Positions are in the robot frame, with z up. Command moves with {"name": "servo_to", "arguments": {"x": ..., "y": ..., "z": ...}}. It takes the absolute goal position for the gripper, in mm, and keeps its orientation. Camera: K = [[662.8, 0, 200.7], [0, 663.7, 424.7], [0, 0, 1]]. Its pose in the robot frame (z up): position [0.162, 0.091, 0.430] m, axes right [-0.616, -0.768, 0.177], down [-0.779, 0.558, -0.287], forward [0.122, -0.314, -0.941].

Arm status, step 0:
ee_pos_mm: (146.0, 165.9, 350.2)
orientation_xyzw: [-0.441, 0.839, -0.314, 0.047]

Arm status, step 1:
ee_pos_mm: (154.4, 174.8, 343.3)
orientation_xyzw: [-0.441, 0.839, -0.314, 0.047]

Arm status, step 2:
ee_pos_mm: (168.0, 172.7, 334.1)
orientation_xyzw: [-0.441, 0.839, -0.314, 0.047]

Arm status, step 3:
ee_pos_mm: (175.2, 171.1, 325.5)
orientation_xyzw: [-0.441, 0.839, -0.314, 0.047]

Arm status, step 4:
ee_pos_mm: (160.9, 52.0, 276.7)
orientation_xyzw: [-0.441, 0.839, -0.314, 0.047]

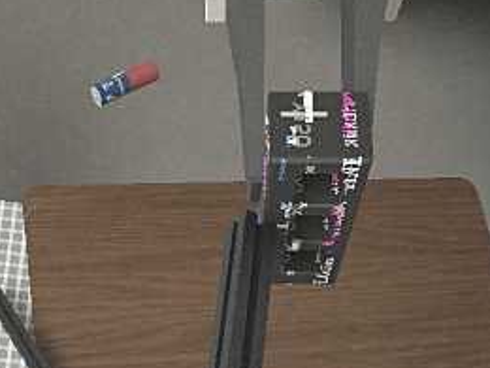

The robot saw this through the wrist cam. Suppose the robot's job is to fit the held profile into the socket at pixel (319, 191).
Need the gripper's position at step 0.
(146.0, 165.9, 350.2)
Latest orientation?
[-0.441, 0.839, -0.314, 0.047]
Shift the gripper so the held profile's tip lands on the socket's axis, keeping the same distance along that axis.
{"name": "servo_to", "arguments": {"x": 152.0, "y": 40.4, "z": 291.1}}
